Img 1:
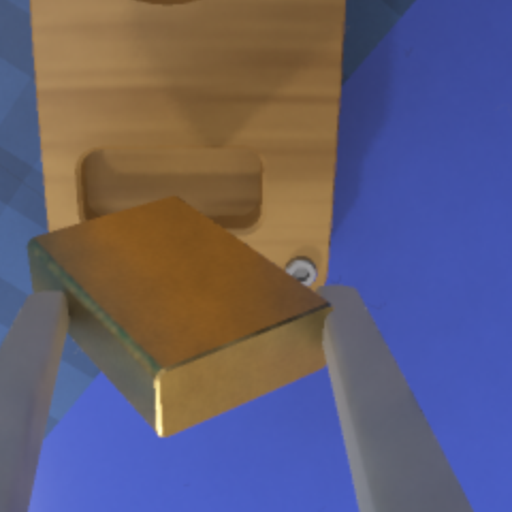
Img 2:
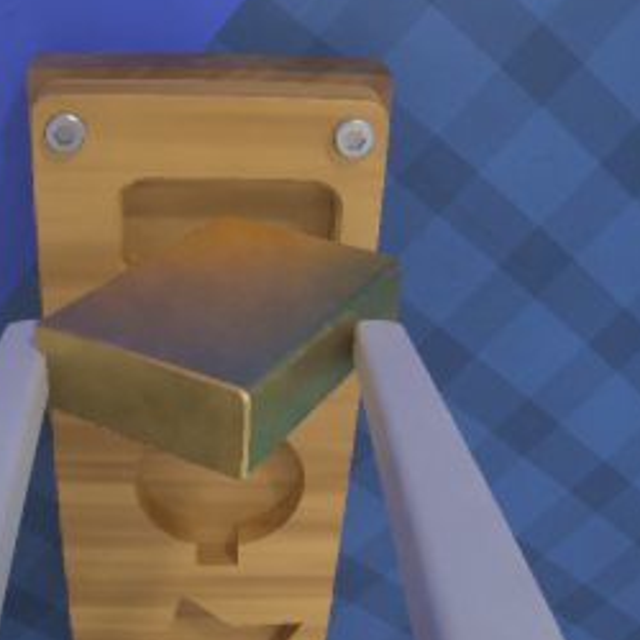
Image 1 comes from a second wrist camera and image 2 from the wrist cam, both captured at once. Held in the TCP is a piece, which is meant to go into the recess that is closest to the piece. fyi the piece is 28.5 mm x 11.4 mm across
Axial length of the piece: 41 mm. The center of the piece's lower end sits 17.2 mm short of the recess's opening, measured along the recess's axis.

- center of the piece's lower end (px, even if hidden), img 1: (107, 244)
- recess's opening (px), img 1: (171, 192)
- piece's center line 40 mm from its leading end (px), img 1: (247, 367)
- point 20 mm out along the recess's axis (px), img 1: (169, 239)
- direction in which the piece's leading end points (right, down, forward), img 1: [-0.54, -0.47, 0.70]
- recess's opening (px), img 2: (228, 232)
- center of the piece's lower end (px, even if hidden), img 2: (306, 271)
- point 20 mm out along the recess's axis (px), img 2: (231, 293)
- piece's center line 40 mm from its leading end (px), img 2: (137, 396)
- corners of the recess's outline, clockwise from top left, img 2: (119, 182), (339, 186), (331, 281), (121, 278)
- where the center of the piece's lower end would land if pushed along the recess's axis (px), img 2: (296, 221)
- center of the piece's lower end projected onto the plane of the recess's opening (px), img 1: (115, 203)
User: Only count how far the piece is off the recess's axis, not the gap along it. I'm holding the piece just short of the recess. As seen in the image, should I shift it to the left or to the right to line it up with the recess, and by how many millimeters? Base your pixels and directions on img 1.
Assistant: To the right, 10.0 mm
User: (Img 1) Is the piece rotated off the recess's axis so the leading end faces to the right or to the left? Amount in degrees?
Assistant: left, 33 deg
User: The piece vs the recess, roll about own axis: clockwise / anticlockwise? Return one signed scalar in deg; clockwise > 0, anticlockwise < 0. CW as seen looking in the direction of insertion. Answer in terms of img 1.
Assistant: -1
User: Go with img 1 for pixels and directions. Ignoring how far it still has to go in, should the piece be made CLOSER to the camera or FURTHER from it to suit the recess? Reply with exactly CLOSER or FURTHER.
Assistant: CLOSER
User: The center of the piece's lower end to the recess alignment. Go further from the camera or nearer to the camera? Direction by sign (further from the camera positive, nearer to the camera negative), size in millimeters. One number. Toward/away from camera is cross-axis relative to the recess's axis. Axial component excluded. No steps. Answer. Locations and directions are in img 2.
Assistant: 0.4
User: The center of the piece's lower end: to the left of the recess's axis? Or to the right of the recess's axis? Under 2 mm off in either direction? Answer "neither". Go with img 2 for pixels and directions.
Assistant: right
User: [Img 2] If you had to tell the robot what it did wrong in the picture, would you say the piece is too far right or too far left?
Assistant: I'd say it's too far right.
